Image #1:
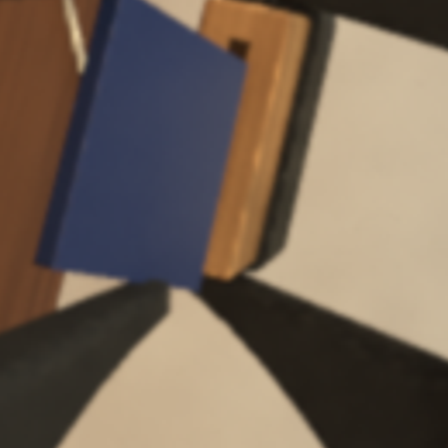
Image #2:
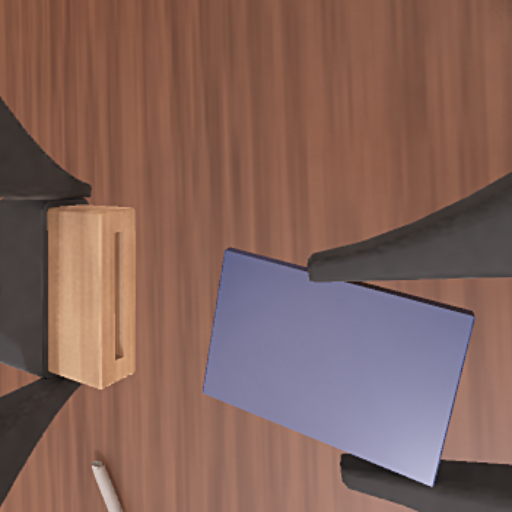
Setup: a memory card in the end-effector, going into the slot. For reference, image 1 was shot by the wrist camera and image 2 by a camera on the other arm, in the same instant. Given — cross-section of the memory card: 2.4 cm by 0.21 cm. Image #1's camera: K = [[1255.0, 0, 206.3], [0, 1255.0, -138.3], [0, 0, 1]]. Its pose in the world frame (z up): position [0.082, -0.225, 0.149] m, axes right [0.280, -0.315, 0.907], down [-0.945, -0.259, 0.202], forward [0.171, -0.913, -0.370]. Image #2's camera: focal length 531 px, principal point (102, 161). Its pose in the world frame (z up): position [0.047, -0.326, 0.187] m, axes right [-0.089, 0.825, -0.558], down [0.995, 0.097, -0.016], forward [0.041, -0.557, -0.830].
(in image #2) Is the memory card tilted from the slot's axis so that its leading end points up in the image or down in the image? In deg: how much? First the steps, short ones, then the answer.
Leading end at (214, 320)
30 mm back along its center line: (435, 394)
If it were straight, that would be at (438, 365)
The difference has a component of 31.2 px down in the image
At about 8.34 px/mm, that's 31.2 / 8.34 = 3.7 mm
Its back end leans asin(3.7 / 30) = 7° that way, so its leading end points up in the image
Answer: up, 7 deg
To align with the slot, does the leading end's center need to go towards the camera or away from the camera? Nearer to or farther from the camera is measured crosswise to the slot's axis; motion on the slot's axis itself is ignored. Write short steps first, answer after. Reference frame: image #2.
Image #2: leading end at (214, 320), slot at (119, 295)
Image #1: leading end at (215, 173), slot at (217, 135)
Let g be the gap along the axis, d the offset away from image #2's camera, and s the offset downward in image #2
s ≈ 1.1 mm
In image #2 it looks 15.5 mm out along the axis: 0.8 g + 0.59 d = 15.5
In image #1 it looks 3.8 mm across the axis (down is positive): -0.74 d - 0.68 s = 3.8
Solving: g = 23.9 mm, d = -6.1 mm
Answer: away
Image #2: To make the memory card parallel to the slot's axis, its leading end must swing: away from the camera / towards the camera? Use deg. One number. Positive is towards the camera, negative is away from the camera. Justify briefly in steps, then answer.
If it were straight, the memory card would be seen about 64° from end-on
It's seen about 77° from end-on
Its back end leans 77 - 64 = 13° away from the camera, so its leading end points towards the camera
Answer: -13
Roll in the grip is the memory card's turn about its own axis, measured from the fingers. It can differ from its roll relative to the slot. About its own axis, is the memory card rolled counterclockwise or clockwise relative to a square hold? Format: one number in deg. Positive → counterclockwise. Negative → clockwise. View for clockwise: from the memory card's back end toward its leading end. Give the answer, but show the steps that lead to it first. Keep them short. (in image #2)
Across its leading end, its midline runs from (203, 389) to (226, 248)
Square in the fingers, that would run from (206, 386) to (224, 250)
So it's rolled about 5° clockwise
Answer: -5
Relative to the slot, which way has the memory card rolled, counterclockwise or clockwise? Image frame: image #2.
counterclockwise
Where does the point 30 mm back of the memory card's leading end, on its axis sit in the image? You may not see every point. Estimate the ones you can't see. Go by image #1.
(89, 125)
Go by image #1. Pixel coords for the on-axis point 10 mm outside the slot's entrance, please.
(196, 141)
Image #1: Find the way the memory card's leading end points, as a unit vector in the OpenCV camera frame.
[0.37, 0.35, 0.86]
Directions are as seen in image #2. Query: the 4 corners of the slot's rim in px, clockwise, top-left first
(114, 232), (123, 231), (123, 356), (115, 360)
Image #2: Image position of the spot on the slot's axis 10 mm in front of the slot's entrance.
(162, 303)
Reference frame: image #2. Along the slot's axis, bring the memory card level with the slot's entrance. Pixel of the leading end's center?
(98, 297)
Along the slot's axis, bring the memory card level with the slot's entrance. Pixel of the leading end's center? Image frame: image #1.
(262, 155)
